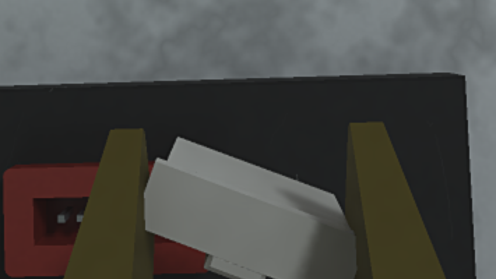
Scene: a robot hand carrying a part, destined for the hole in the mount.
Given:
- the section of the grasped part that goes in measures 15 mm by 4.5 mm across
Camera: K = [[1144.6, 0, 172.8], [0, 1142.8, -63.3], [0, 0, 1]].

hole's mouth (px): (106, 220)
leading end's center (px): (247, 188)
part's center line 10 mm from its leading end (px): (248, 208)
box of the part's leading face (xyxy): [161, 136, 333, 241]
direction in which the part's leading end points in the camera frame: [0.06, 0.06, 1.00]
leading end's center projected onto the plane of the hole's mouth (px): (246, 167)

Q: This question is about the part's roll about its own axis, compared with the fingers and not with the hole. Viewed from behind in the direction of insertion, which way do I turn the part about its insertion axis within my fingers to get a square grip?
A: Anticlockwise

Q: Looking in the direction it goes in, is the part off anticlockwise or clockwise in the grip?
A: clockwise

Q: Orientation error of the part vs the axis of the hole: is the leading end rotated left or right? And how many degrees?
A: 0 degrees

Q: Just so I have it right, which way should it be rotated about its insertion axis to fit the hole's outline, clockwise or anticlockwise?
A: Anticlockwise

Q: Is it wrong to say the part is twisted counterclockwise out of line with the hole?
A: Yes

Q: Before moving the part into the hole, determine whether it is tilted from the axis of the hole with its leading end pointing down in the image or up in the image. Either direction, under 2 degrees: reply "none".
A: none

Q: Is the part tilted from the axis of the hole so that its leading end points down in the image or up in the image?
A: up

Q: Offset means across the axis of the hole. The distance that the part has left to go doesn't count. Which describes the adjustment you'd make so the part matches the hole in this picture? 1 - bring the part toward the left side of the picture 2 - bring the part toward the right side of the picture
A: 1

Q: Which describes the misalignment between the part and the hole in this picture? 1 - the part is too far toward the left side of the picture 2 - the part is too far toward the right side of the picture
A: 2

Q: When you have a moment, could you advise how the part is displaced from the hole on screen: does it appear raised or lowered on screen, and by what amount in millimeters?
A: Raised, 5.6 mm

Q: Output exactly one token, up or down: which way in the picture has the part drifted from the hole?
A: up
